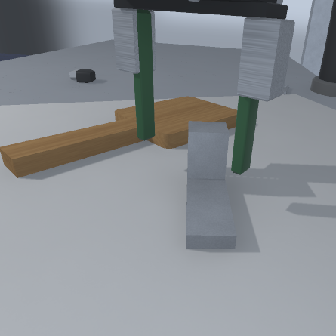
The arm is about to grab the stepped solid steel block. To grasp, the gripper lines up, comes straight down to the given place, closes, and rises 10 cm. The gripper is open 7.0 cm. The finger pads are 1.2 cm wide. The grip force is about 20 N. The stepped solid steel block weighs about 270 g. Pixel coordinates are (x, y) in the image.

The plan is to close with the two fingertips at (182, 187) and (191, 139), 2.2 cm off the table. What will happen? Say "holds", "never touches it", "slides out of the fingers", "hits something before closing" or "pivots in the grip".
holds
